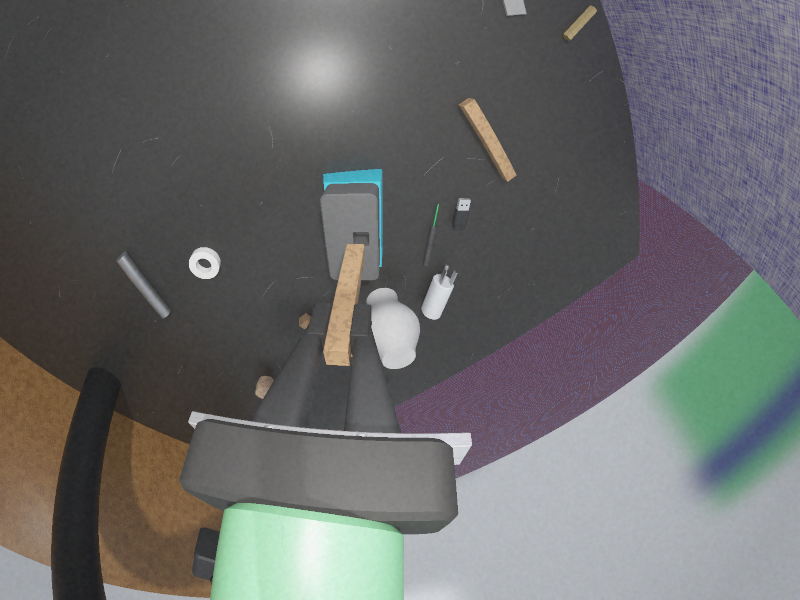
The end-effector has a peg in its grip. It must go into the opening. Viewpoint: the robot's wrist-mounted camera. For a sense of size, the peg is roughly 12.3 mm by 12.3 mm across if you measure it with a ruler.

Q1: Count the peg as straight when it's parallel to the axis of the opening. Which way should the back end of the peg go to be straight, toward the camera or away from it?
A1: Toward the camera, by 2°.
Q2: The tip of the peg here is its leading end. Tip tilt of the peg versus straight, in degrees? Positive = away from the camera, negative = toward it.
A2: -2°
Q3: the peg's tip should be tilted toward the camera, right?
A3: no
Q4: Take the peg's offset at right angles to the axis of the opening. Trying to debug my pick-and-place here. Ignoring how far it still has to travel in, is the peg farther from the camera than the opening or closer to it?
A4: Closer
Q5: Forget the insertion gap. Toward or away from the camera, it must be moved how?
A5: Away from the camera
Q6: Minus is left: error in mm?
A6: -2 mm
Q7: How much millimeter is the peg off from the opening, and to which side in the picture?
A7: 2 mm to the left
